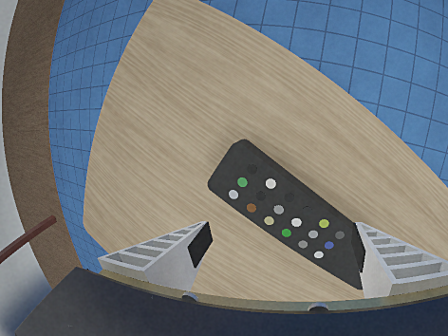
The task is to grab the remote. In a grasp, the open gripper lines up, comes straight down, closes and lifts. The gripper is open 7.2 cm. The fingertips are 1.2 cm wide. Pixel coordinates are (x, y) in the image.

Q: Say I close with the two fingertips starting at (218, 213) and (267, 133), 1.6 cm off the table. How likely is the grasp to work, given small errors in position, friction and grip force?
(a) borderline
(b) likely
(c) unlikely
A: a
